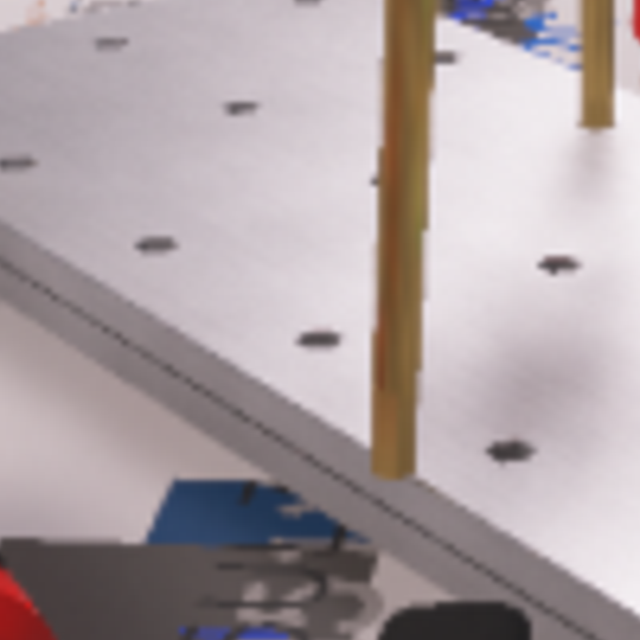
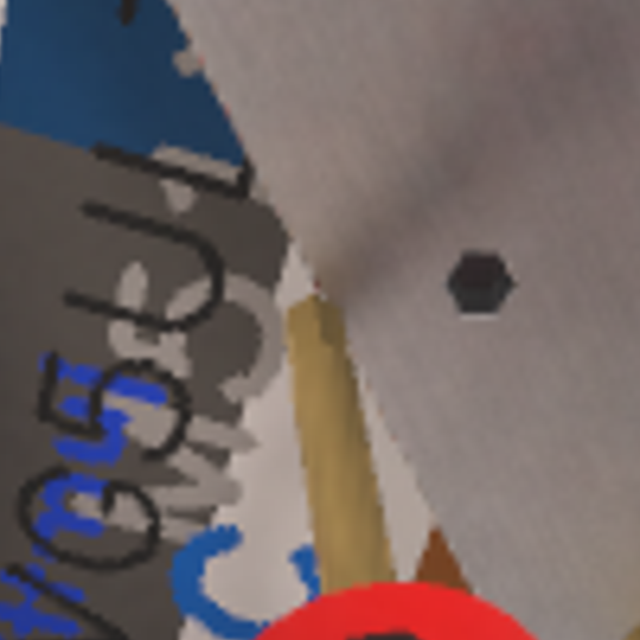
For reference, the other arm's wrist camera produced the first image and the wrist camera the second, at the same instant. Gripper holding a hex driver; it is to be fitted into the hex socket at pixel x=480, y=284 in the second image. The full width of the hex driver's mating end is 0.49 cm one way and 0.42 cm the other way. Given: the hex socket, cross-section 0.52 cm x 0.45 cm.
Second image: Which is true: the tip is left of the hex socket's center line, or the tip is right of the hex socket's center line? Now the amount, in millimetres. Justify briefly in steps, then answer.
Tip at (313, 323), hex socket at (480, 284)
Gap along the axis ≈ 0.3 mm
Pushed straight in, it lands at (313, 321)
Its miss has a component of 169.7 px left
Scale that way ≈ 13.07 px/mm
Offset = 169.7 / 13.07 = 13.0 mm
Answer: left, 13.0 mm
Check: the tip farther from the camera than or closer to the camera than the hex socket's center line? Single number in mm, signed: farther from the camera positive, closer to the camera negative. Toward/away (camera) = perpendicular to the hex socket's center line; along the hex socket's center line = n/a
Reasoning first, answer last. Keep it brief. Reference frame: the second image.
The second image: tip at (313, 323), hex socket at (480, 284)
The first image: tip at (391, 471), hex socket at (510, 450)
Let g be the gap along the axis, d the offset away from the second image's camera, and s the offset to the right in the second image
s ≈ -13.0 mm
In the second image it looks 0.5 mm out along the axis: 0.37 g + 0.93 d + 0.09 s = 0.5
In the first image it looks -2.0 mm out along the axis: 0.89 g - 0.44 d + 0.12 s = -2.0
Solving: g = 0.3 mm, d = 1.7 mm
Answer: 1.7
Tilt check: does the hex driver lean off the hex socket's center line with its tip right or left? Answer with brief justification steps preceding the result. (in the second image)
Tip at (313, 323)
30 mm back along its center line: (345, 506)
If it were straight, that would be at (312, 504)
The difference has a component of 32.8 px right
At about 14.93 px/mm, that's 32.8 / 14.93 = 2.2 mm
Its tail end leans asin(2.2 / 30) = 4° that way, so its tip points left
Answer: left
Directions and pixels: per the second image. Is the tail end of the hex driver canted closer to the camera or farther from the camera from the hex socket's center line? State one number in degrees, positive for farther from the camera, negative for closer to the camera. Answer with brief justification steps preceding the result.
If it were straight, the hex driver would be seen about 22° from end-on
It's seen about 23° from end-on
Its tail end leans 23 - 22 = 1° farther from the camera, so its tip points closer to the camera
Answer: 1
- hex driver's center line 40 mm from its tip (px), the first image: (407, 92)
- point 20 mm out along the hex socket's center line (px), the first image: (507, 271)
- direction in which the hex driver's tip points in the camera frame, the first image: [-0.08, 0.86, 0.51]
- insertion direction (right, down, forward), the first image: [-0.01, 0.86, 0.52]
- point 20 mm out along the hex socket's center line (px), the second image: (496, 397)
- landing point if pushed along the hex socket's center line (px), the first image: (392, 474)
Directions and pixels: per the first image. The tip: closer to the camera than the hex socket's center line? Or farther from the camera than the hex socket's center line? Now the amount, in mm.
closer, 4.7 mm
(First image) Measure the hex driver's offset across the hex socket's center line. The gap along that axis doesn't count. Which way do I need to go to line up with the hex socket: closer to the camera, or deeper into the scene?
Deeper into the scene.
